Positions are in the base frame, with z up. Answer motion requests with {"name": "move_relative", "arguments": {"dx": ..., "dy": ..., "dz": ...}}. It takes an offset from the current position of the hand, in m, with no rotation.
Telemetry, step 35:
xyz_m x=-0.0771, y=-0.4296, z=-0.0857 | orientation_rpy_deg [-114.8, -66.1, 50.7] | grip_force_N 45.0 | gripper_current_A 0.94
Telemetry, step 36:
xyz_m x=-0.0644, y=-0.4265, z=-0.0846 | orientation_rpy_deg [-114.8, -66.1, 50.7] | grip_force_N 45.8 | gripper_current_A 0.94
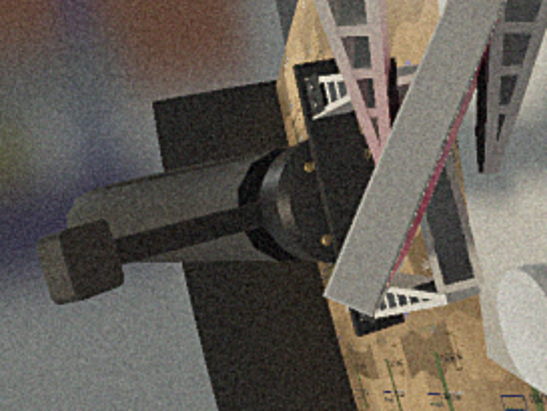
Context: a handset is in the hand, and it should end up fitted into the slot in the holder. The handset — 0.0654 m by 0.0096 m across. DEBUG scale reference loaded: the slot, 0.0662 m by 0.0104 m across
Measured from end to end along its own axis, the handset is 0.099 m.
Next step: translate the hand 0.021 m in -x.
{"name": "move_relative", "arguments": {"dx": -0.0210, "dy": 0.0000, "dz": 0.0000}}

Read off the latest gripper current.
0.94 A

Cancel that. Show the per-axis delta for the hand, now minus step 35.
x=0.0127, y=0.0031, z=0.0011
